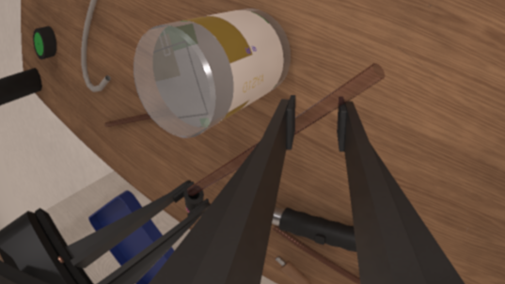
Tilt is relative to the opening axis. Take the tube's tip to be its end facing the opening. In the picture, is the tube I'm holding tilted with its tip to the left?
Yes

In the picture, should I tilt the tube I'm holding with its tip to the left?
No

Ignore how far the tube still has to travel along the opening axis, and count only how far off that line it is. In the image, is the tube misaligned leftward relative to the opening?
Yes

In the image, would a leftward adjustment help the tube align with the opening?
No
